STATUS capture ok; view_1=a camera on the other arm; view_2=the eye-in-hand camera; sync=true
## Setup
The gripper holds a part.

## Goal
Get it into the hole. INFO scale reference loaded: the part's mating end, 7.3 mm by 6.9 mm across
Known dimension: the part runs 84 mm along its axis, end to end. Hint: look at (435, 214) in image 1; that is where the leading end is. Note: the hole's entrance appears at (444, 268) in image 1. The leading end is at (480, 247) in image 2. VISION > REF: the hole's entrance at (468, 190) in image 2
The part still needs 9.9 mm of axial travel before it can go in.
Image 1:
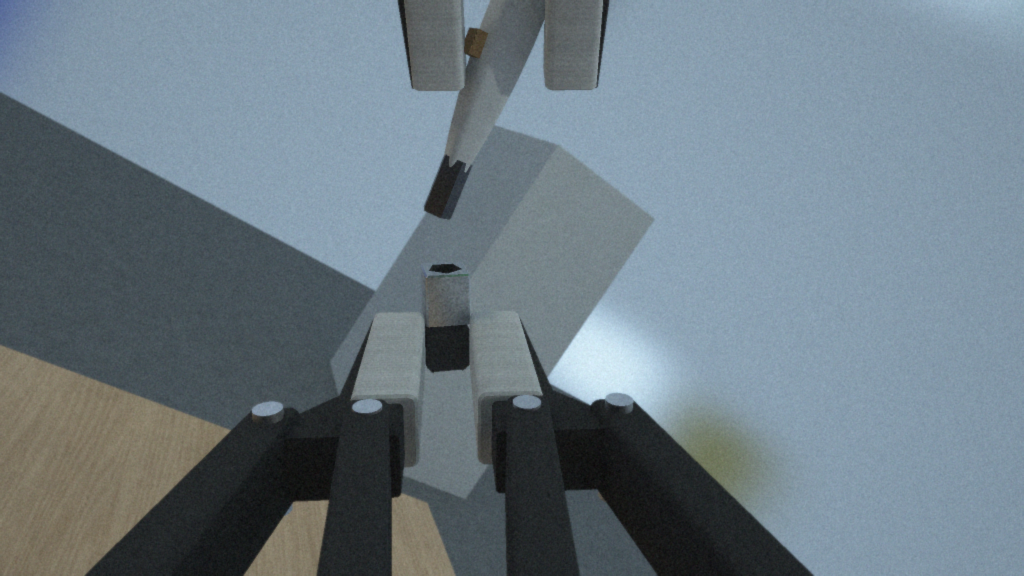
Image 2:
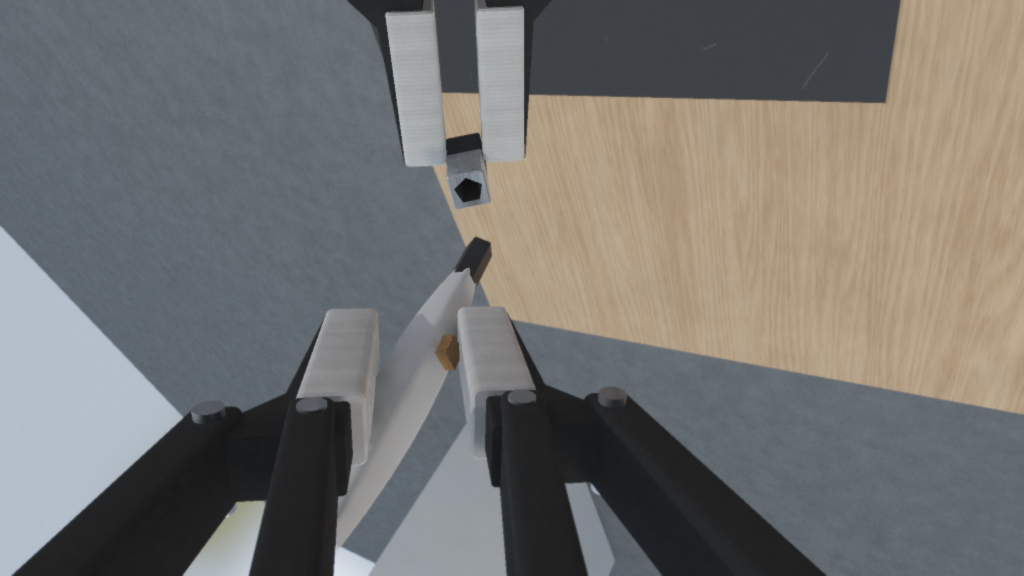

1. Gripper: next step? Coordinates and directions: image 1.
Tilt the part's tail end 22.2° left and 3.9° toward the camera, pivoting on its leading end. Twist it 10.9° clockwise, as seen from its tail end. Move the part 2 mm right and 12 mm toward the camera. Then push it straight in.
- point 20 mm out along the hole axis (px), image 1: (444, 179)
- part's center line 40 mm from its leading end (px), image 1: (500, 50)
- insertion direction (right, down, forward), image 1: [-0.03, 0.95, 0.33]
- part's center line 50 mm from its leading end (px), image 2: (404, 391)
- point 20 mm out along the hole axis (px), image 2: (472, 232)
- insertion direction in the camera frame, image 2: [-0.09, -0.63, 0.77]
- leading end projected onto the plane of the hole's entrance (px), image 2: (479, 226)
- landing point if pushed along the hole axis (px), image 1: (435, 254)
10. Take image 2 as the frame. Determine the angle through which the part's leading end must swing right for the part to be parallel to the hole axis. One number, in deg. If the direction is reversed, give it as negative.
-22.2
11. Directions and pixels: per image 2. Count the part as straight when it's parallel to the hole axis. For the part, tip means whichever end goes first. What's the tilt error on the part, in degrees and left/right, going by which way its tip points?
22.2° right
